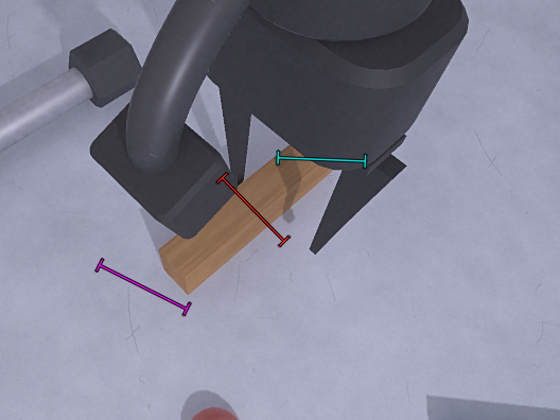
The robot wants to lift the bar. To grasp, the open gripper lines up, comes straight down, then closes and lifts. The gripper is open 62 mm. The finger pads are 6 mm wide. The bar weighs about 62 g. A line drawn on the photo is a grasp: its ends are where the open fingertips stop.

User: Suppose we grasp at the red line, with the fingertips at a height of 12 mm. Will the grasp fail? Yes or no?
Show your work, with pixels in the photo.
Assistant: Open fingertips: (222, 177) and (284, 241)
Way in: clear.
The fingers overlap it by 20 mm from their tips.
Width at the pads: 23 mm
Once gripped, the pads press on it head-on.
Weight: about 62 g
Center of mass: (254, 206), 1 mm horizontally from the middle of where it's gripped
The pads can hold that.
Answer: No
